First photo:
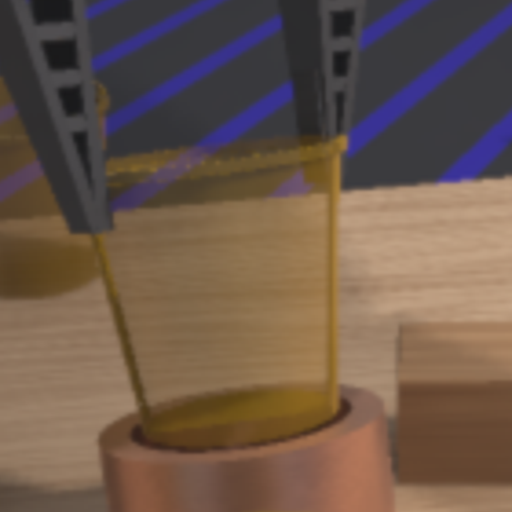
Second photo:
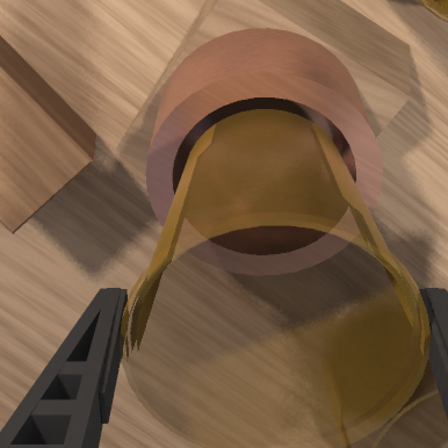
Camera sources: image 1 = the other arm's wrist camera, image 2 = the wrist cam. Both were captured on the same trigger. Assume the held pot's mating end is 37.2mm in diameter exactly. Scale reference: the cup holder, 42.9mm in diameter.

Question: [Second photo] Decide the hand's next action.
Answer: It's lined up and straight, so push it straight in.
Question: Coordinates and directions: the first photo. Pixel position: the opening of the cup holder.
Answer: [240, 419]
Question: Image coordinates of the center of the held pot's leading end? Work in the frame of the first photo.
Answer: [240, 418]
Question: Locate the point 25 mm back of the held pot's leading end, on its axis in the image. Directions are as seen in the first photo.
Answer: [223, 289]
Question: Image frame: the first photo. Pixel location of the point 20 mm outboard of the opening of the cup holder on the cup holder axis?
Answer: [227, 316]
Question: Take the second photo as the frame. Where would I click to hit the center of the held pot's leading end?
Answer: [264, 180]
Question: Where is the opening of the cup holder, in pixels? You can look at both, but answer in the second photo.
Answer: [264, 180]
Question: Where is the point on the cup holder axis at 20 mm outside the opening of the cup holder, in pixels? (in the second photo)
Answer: [267, 234]
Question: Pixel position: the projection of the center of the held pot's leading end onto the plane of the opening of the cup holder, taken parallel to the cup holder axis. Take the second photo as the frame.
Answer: [264, 180]
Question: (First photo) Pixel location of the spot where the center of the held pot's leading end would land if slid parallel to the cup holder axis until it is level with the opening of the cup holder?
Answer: [240, 419]
